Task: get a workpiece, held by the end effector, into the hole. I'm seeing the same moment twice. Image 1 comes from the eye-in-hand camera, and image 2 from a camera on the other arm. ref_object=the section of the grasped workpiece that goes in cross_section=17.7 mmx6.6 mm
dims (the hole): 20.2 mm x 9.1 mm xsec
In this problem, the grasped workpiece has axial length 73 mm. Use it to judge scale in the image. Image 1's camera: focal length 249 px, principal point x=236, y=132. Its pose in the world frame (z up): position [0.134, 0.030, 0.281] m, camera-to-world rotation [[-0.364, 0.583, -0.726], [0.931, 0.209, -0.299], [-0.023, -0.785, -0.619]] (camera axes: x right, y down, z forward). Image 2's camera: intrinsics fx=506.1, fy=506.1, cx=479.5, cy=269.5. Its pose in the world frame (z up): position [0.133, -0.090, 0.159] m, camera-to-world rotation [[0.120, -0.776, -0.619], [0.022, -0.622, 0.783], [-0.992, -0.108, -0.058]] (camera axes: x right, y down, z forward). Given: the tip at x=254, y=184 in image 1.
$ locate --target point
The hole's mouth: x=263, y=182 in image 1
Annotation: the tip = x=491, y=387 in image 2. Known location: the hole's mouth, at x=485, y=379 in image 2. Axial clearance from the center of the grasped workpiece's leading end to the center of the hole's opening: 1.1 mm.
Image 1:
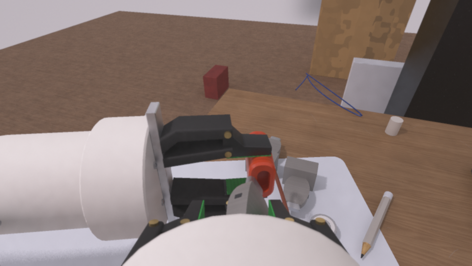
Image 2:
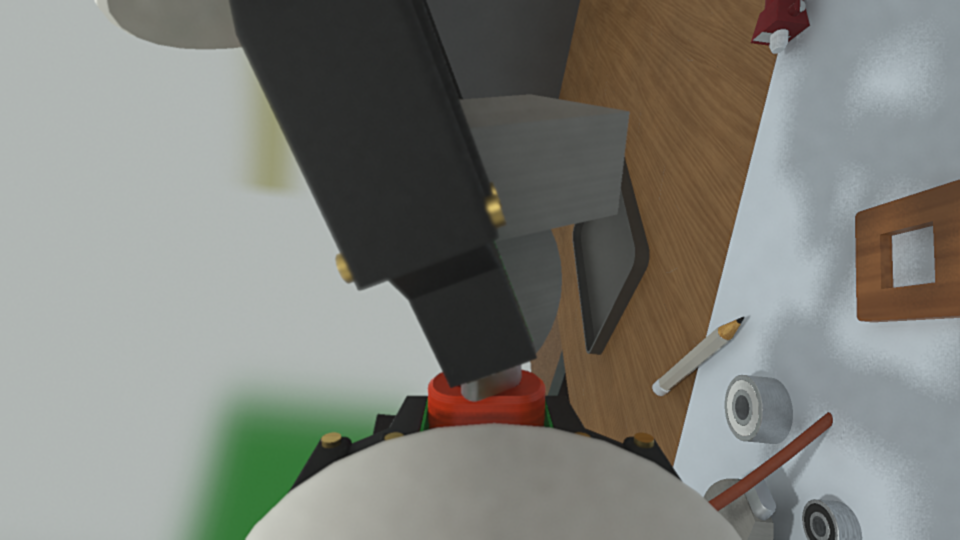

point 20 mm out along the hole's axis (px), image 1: x=266, y=203
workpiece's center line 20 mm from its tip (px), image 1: x=252, y=206
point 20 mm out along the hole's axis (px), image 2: x=486, y=313
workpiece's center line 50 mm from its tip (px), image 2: x=493, y=211
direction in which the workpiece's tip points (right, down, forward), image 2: [0.00, 0.90, 0.43]
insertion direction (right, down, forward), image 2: [0.00, 0.96, 0.28]
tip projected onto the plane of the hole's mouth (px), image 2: x=491, y=390
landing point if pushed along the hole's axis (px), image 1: x=254, y=183
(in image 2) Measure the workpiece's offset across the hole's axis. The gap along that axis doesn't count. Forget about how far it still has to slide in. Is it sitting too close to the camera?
Yes
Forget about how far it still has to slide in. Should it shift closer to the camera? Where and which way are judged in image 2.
No
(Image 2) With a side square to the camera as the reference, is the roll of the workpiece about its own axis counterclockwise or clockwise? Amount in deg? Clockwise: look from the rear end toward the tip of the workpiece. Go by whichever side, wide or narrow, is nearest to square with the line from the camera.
counterclockwise, 31.2°
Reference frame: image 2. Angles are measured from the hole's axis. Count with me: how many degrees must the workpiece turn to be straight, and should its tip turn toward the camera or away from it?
9.1 degrees, toward the camera.
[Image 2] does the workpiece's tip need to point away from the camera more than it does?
no
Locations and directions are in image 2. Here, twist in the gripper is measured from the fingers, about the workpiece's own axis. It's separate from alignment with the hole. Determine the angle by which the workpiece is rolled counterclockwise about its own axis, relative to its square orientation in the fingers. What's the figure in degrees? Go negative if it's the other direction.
29.7
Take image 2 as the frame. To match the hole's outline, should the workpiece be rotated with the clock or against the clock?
with
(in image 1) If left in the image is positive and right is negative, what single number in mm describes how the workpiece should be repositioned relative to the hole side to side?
-6.3 mm
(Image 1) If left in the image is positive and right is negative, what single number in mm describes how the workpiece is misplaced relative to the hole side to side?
+6.3 mm
